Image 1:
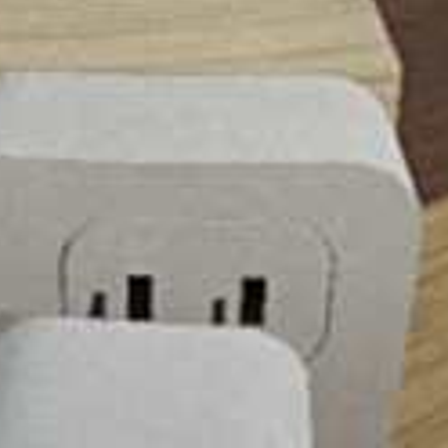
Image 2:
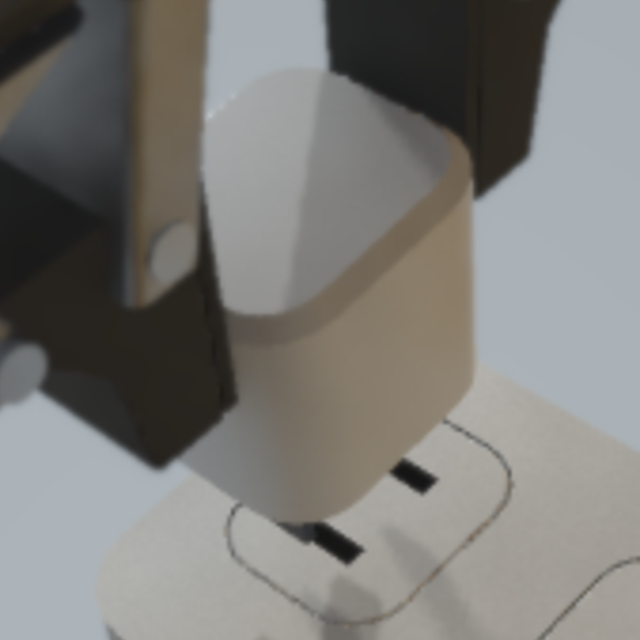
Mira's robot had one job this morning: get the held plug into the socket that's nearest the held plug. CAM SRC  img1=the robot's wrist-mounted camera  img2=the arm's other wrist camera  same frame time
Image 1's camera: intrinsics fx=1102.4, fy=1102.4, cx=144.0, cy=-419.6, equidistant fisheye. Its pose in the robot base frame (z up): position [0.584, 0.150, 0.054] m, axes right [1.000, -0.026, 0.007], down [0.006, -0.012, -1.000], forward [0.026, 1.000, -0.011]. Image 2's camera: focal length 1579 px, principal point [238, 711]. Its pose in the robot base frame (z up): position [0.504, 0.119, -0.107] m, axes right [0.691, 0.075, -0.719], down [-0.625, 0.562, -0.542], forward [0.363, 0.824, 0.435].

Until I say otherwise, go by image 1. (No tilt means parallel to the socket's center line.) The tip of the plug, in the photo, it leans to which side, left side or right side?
right
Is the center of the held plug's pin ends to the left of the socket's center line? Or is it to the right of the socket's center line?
left
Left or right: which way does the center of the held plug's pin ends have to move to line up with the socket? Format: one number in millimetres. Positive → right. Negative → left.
+4
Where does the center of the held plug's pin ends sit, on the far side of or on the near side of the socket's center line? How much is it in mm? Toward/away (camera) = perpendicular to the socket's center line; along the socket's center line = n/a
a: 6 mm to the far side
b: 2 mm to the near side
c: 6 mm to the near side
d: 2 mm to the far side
b
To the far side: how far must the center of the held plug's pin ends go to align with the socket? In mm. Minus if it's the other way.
+2
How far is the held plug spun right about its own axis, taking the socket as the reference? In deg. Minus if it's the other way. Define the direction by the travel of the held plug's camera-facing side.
+0.2
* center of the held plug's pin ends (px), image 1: [159, 314]
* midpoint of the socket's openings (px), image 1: [196, 302]
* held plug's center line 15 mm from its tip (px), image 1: [147, 404]
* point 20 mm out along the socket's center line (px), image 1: [196, 418]
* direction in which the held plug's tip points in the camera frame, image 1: [0.09, -0.02, 1.00]
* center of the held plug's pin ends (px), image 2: [329, 491]
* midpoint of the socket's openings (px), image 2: [368, 505]
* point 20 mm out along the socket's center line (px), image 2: [358, 382]
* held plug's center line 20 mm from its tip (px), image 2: [309, 370]
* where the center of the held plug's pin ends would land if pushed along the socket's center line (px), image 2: [332, 519]
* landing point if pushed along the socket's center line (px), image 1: [160, 288]
